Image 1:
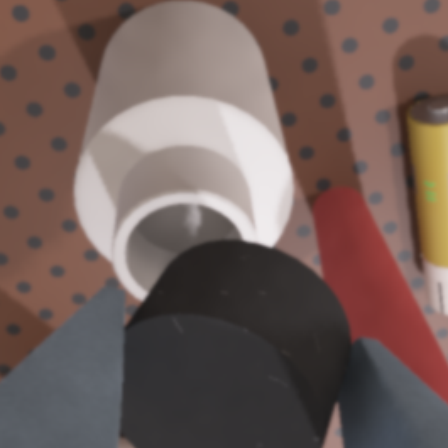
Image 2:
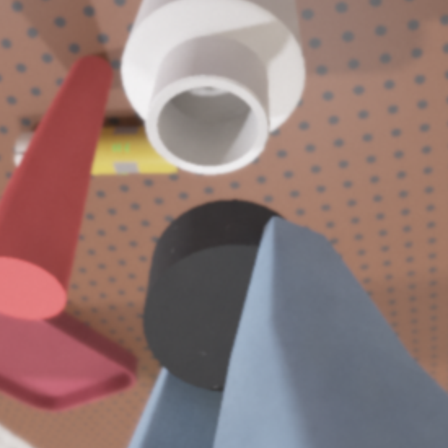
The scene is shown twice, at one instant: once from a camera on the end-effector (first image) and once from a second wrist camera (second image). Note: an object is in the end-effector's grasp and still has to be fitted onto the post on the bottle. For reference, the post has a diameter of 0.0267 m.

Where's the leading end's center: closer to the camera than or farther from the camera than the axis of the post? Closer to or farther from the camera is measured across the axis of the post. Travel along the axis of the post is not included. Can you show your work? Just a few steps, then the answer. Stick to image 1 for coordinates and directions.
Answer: Image 1: leading end at (250, 326), post at (185, 254)
Image 2: leading end at (229, 270), post at (207, 128)
Let g be the gap along the axis, d the offset away from image 1's camera, and s the offset to the right in image 1
s ≈ 9.7 mm
In image 1 it looks 10.6 mm out along the axis: 0.56 g + 0.83 d - 0.05 s = 10.6
In image 2 it looks 6.7 mm across the axis (right is positive): -1.0 d - 0.03 s = 6.7
Solving: g = 30.2 mm, d = -7.0 mm
=> closer
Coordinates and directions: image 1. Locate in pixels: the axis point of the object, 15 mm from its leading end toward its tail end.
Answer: (216, 396)
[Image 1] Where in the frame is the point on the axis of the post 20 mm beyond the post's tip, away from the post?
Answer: (186, 325)
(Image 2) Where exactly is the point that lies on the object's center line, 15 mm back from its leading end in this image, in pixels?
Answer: (232, 316)
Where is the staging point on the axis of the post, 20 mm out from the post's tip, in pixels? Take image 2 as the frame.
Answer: (201, 193)
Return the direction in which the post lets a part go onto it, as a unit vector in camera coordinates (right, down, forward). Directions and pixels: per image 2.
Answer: [0.03, -0.79, 0.61]
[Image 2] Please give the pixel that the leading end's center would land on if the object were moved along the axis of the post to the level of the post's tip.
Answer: (233, 166)
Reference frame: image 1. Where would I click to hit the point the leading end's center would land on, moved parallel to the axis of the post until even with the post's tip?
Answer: (237, 218)
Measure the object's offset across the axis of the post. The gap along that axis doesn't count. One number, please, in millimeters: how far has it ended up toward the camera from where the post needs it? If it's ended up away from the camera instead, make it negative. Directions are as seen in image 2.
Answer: -10.2 mm
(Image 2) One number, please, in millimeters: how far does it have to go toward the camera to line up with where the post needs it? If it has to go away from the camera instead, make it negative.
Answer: +10.2 mm
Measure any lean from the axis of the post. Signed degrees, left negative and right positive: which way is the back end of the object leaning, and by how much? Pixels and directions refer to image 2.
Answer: +3°
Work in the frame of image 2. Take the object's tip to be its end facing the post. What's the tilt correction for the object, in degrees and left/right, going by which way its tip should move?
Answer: 3° right
